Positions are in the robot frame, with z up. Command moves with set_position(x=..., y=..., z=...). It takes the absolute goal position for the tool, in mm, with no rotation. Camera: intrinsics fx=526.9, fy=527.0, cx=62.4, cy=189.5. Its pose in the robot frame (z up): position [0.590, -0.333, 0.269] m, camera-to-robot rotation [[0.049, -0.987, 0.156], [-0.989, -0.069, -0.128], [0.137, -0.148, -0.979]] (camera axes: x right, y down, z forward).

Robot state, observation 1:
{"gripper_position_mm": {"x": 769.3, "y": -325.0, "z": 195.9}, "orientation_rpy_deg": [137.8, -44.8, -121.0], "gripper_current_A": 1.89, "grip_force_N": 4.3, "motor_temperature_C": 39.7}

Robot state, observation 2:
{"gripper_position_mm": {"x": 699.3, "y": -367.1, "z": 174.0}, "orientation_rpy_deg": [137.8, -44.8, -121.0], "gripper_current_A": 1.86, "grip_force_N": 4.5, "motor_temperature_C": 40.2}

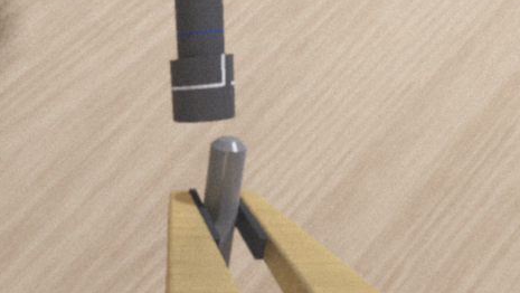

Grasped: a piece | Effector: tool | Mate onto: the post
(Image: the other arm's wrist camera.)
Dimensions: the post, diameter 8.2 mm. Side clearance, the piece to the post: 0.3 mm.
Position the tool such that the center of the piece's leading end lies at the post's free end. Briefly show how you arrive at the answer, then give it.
Now at {"x": 699.3, "y": -367.1, "z": 174.0}
Move by {"x": -6.7, "y": -3.0, "z": 7.9}
x: 699.3 - 6.7 = 692.6
y: -367.1 - 3.0 = -370.1
z: 174.0 + 7.9 = 181.9
Final answer: set_position(x=692.6, y=-370.1, z=181.9)

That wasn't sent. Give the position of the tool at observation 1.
{"x": 769.3, "y": -325.0, "z": 195.9}
